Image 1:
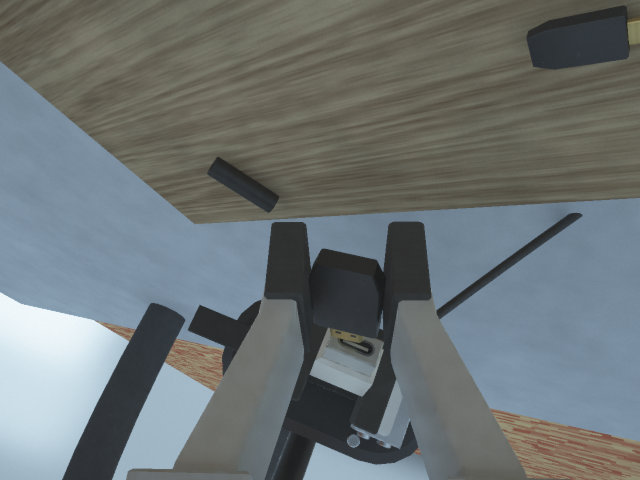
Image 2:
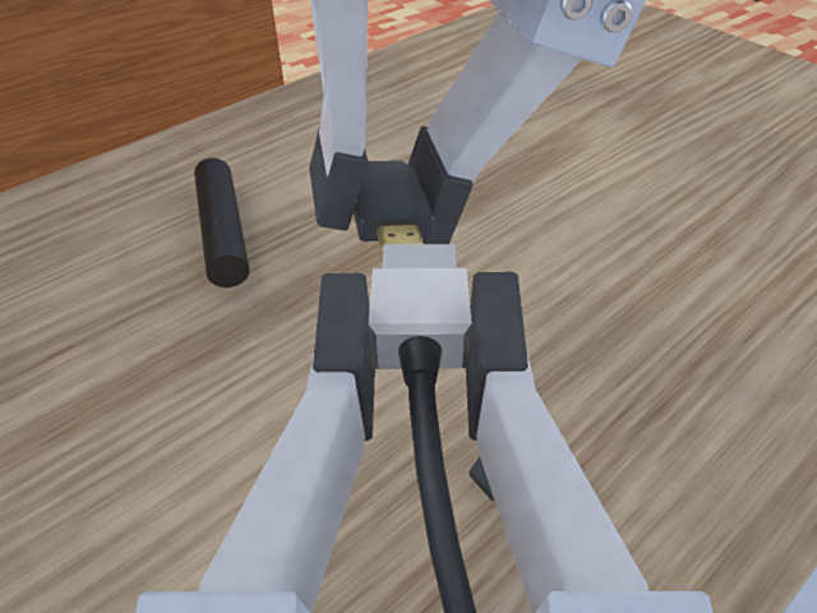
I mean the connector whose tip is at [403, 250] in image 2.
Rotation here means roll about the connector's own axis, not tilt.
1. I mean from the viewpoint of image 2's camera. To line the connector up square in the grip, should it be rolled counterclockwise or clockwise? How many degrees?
Clockwise, 14°
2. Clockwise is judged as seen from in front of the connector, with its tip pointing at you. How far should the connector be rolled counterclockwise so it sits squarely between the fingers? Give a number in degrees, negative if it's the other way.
-14
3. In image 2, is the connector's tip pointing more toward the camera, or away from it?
Toward
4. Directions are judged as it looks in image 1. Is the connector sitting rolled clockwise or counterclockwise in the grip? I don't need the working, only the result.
Clockwise
